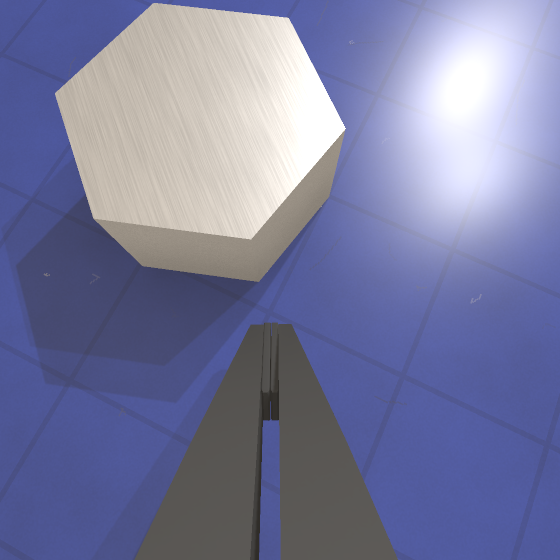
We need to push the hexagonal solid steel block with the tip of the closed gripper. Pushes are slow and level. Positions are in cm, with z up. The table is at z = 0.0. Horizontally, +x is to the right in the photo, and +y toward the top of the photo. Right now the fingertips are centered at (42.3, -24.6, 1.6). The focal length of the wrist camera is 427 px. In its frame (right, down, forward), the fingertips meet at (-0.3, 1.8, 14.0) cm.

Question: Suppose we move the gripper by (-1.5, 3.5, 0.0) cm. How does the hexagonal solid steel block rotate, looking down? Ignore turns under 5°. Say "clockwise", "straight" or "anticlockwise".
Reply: straight
